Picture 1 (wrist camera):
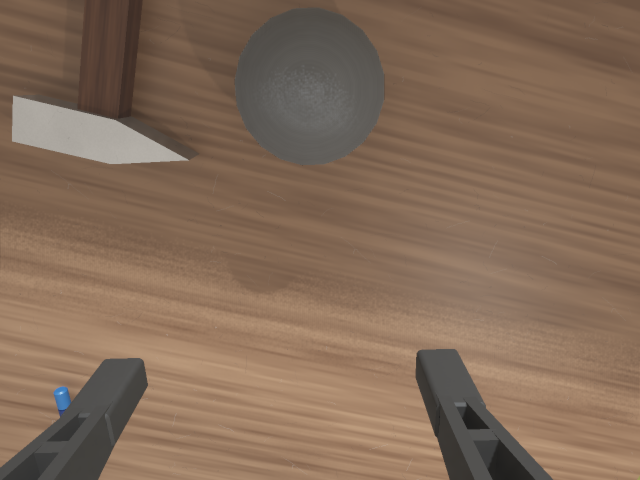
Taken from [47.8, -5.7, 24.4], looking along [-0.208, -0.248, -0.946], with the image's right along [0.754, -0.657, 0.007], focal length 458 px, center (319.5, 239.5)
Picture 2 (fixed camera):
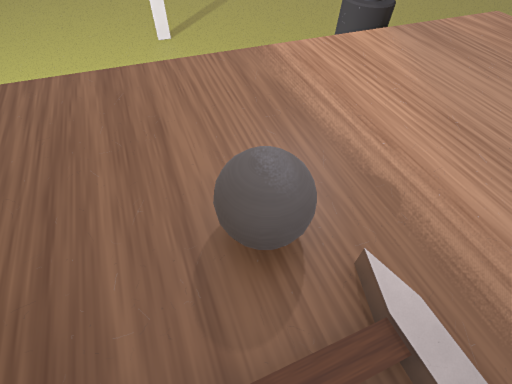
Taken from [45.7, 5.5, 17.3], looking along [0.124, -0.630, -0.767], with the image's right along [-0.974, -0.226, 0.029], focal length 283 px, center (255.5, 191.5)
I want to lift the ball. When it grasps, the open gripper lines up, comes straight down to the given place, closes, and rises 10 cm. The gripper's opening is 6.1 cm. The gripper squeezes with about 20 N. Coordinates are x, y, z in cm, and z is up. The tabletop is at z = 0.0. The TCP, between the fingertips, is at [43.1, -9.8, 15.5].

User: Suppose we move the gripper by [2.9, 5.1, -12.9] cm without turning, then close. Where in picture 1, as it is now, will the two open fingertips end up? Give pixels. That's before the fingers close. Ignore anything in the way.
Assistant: [205, 95] and [339, 91]

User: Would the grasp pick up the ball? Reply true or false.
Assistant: false

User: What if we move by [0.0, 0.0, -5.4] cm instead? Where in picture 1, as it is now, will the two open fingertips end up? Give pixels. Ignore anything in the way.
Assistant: [202, 276] and [382, 271]

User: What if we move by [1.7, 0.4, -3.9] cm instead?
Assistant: [222, 254] and [427, 248]

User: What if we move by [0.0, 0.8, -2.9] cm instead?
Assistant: [162, 293] and [378, 287]

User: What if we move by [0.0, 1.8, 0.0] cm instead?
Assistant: [84, 319] and [364, 310]
